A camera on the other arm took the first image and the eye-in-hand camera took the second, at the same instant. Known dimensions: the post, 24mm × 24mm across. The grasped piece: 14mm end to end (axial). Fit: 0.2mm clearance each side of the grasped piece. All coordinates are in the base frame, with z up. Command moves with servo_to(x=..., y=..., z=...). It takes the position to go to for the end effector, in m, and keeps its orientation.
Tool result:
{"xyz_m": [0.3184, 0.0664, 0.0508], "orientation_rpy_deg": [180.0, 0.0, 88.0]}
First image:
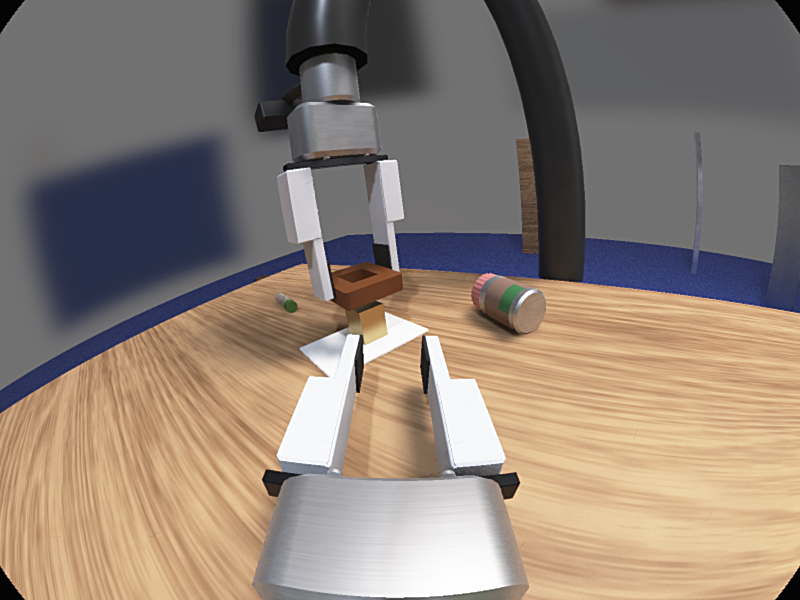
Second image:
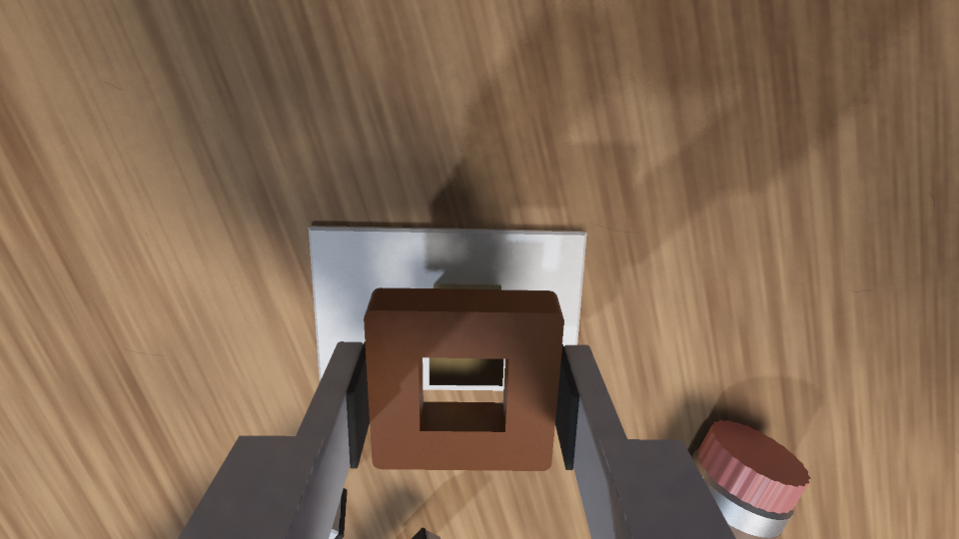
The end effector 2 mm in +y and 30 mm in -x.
servo_to(x=0.2884, y=0.0684, z=0.0508)
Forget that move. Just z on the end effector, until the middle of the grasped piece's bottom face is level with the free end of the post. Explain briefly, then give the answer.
Now at [0.3184, 0.0664, 0.0508]
Move by [0.0000, 0.0000, -0.0122]
x: 0.3184 + 0.0000 = 0.3184
y: 0.0664 + 0.0000 = 0.0664
z: 0.0508 - 0.0122 = 0.0386
Answer: servo_to(x=0.3184, y=0.0664, z=0.0386)
